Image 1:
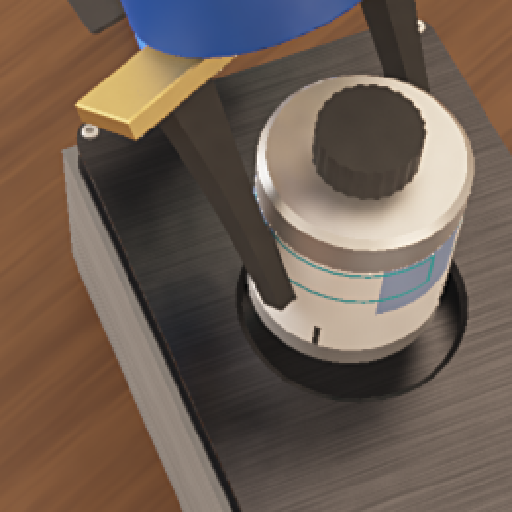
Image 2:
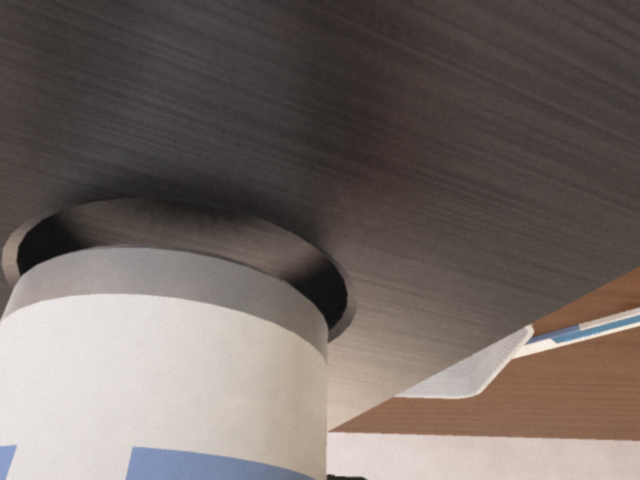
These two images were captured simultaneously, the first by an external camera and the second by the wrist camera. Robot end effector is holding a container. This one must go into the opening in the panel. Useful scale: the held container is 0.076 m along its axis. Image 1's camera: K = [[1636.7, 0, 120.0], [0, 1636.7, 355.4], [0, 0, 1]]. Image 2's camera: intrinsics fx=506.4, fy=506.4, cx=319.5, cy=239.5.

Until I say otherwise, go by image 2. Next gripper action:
Move the container 4 mm away from the camera. Then slide it straight in.
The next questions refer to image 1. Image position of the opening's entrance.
(351, 300)
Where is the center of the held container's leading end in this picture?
(343, 282)
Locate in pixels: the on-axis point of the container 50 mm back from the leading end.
(360, 186)
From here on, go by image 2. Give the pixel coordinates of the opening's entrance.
(189, 303)
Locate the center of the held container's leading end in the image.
(180, 321)
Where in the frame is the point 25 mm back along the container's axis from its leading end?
(154, 458)
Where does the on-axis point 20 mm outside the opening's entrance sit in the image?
(171, 400)
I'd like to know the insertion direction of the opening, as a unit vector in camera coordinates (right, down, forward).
[0.02, -0.82, 0.57]
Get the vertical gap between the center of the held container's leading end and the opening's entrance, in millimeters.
6 mm
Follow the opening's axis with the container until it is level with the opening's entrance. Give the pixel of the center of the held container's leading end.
(185, 294)
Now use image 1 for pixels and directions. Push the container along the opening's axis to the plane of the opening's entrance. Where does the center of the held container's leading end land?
(342, 292)
